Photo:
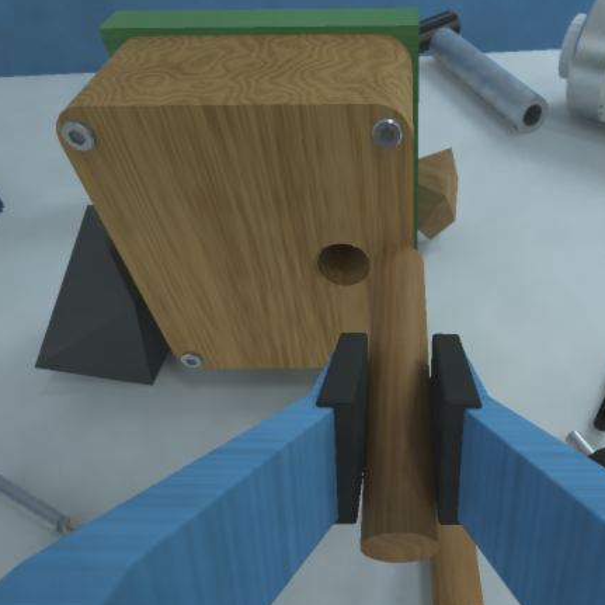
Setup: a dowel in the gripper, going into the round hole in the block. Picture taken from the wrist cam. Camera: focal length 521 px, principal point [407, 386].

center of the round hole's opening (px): [343, 267]
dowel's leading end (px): [398, 265]
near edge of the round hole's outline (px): [344, 246]
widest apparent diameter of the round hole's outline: 53 px
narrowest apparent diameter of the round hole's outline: 41 px
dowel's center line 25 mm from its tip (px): [398, 333]
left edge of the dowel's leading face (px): [372, 263]
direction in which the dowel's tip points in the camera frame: [-0.01, -0.78, 0.63]
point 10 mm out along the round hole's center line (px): [340, 293]

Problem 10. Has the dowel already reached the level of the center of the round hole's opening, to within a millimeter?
yes
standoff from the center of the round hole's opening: 0.3 mm
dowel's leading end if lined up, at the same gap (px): [343, 268]
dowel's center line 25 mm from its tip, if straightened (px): [397, 334]
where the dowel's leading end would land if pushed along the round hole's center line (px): [398, 265]

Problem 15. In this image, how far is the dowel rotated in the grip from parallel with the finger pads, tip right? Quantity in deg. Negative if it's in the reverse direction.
-1

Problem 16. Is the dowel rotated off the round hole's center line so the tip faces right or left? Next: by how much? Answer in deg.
1° left

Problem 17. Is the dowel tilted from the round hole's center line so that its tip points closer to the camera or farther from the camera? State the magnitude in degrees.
1° farther

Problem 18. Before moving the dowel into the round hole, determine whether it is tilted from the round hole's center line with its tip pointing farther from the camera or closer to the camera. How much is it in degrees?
1° farther

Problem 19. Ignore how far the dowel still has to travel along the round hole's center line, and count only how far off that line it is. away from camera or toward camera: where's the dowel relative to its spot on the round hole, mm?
toward camera, 2.5 mm

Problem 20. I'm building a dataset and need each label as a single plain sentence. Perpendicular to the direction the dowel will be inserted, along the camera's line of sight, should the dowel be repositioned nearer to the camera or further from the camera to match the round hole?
It should be repositioned further from the camera.
